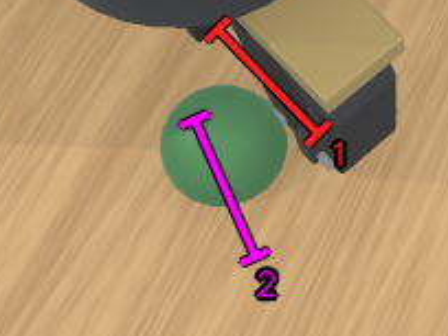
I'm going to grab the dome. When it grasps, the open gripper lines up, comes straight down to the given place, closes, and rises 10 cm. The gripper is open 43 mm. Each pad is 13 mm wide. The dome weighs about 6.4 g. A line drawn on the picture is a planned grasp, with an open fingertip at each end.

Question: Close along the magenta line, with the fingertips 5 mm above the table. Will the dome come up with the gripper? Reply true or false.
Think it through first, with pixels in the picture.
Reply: Open fingertips: (194, 119) and (255, 256)
Way in: a finger hits the dome at (199, 99).
Answer: false
